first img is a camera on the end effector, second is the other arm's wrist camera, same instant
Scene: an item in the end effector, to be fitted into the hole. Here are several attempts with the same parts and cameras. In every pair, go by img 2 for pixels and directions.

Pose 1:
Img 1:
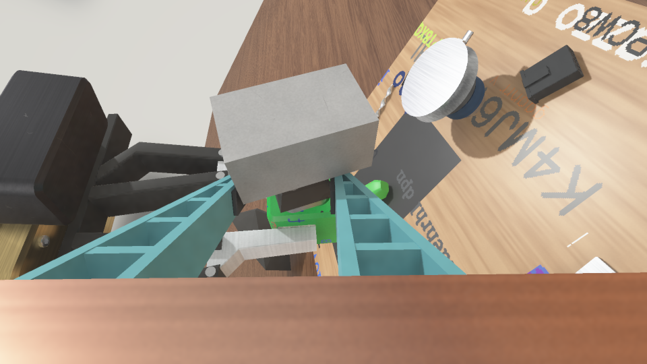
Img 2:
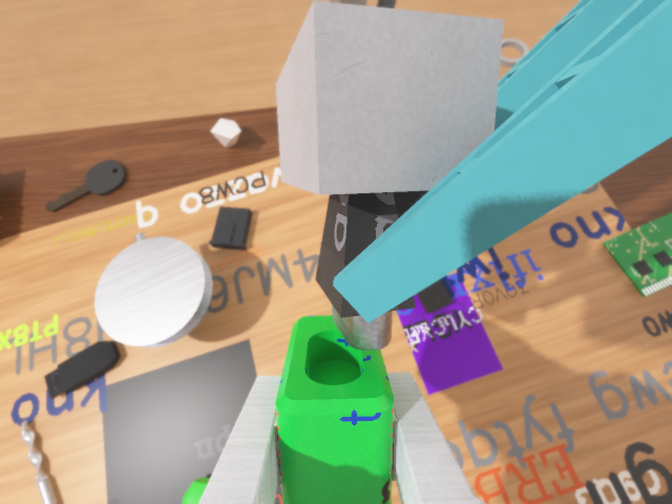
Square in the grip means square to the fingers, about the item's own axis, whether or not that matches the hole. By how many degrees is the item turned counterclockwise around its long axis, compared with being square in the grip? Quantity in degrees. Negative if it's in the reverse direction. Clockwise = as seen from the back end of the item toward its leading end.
19

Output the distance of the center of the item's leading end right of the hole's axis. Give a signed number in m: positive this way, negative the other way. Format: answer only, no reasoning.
0.0062

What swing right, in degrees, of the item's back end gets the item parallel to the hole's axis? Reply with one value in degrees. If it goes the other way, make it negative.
0
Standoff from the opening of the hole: 0.0064 m

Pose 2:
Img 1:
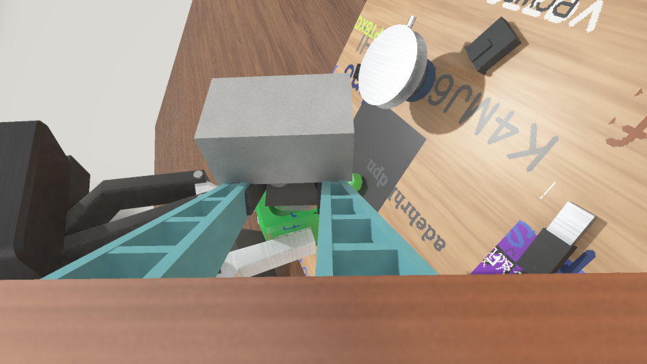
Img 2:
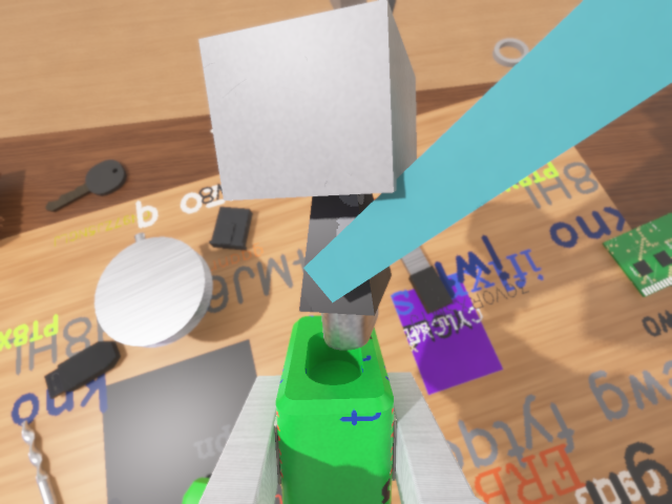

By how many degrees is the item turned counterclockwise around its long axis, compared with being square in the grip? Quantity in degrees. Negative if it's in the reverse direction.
0

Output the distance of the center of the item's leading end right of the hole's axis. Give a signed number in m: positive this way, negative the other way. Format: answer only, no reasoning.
0.0047

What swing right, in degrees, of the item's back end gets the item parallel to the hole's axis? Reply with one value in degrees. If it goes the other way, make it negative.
3
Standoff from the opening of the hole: 0.0064 m
